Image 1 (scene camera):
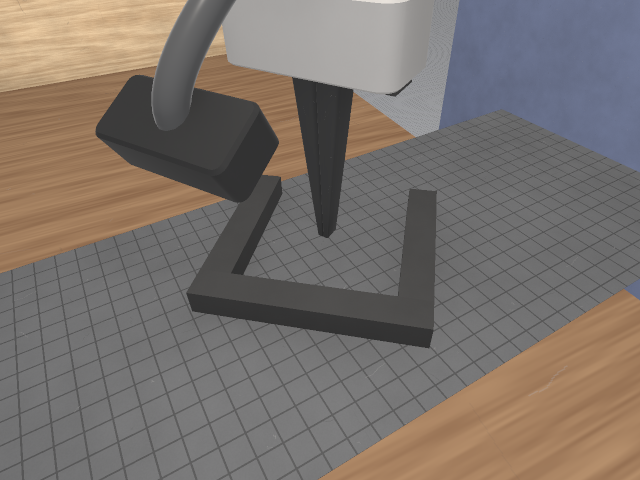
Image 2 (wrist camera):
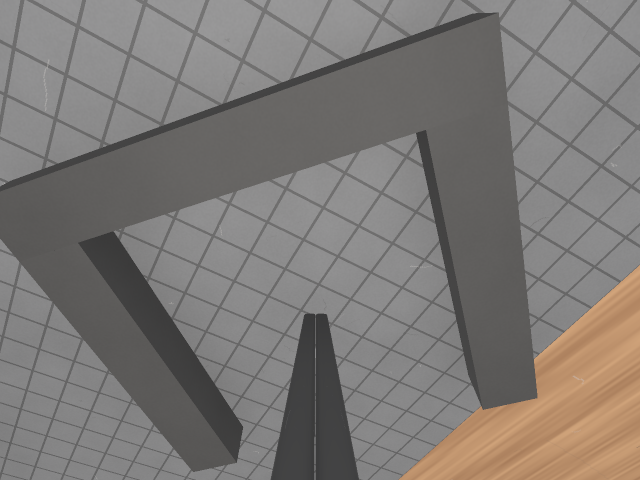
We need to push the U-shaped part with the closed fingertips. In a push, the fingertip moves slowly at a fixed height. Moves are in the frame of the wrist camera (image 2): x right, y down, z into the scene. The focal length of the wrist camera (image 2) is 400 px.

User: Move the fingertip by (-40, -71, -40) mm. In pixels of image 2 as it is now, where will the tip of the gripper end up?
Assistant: (167, 96)

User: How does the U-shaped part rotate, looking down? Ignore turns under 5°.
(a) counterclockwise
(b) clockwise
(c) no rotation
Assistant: c

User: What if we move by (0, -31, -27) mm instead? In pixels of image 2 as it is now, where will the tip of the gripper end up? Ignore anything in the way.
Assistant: (314, 239)

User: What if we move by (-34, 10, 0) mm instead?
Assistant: (225, 351)

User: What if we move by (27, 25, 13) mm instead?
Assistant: (382, 378)
